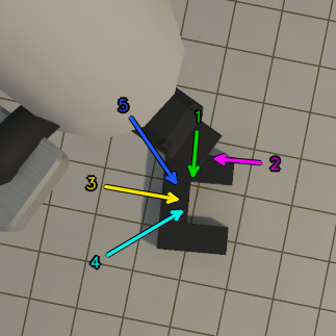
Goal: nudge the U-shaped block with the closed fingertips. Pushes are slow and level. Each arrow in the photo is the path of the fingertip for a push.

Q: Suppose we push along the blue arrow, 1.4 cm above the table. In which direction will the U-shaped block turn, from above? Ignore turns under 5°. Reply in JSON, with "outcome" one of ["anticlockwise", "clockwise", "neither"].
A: {"outcome": "clockwise"}
